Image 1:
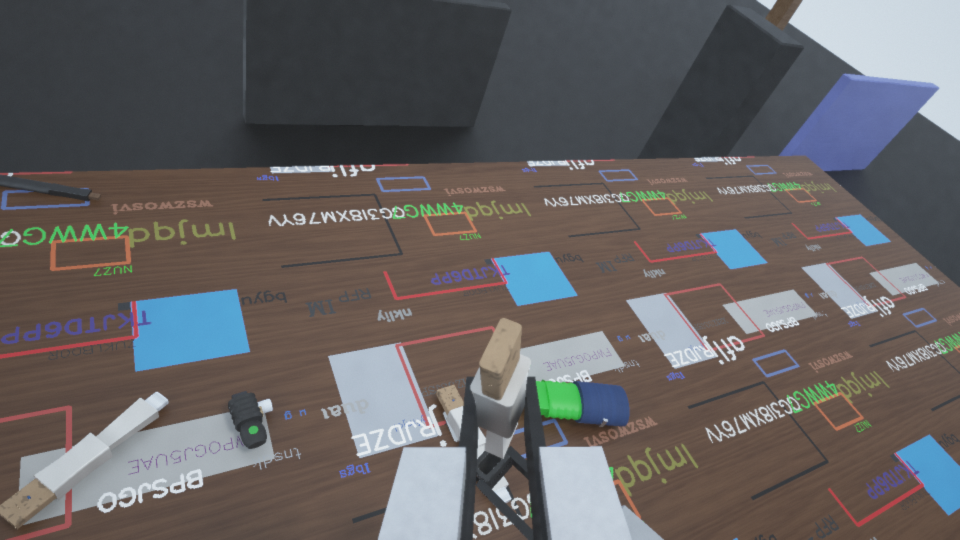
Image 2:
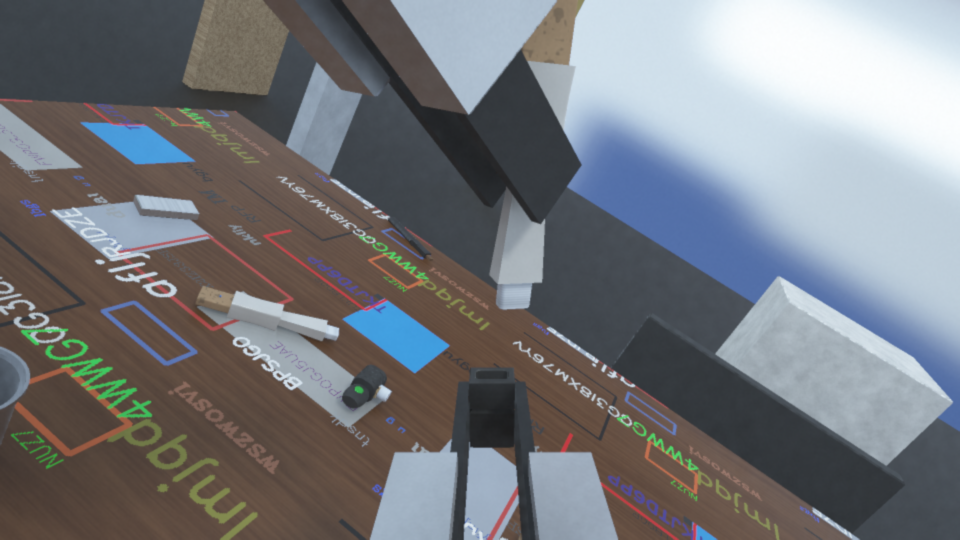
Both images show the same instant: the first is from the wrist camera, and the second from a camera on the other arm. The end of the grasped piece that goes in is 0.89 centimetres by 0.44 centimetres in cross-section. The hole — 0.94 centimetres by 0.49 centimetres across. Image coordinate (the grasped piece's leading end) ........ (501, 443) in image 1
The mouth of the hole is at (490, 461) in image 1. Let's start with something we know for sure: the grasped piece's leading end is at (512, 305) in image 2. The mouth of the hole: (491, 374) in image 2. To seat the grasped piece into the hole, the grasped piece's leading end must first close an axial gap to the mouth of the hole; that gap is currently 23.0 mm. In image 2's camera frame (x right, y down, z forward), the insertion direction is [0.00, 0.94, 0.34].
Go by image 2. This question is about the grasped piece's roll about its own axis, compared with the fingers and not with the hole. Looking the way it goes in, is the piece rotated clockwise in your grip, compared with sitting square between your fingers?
Yes

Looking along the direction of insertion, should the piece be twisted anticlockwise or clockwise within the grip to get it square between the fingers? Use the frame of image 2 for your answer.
anticlockwise

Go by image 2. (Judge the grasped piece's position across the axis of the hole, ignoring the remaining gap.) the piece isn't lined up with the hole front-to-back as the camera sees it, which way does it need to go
back, away from the camera

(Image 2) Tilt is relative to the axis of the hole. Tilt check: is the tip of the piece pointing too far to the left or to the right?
left

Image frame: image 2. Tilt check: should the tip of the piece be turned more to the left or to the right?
right

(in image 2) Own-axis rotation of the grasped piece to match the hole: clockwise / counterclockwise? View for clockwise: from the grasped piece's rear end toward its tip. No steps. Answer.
clockwise

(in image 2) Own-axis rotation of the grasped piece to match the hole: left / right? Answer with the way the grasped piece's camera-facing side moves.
left

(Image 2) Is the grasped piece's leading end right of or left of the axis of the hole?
right

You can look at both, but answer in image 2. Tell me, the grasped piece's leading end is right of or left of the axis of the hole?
right
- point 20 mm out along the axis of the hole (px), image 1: (485, 452)
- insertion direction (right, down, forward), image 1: [0.08, 0.47, 0.88]
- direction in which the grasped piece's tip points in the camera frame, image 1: [0.02, 0.54, 0.84]
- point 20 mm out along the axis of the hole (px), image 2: (492, 311)
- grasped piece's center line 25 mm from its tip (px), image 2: (522, 217)
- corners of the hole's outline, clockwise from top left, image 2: (476, 369), (507, 369), (508, 378), (475, 378)
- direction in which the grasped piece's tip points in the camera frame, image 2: [-0.10, 0.94, 0.33]
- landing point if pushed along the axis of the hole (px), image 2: (511, 378)
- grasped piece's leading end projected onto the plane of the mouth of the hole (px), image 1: (505, 455)

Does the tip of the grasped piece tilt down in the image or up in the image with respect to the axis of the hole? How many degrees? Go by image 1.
4.4° down
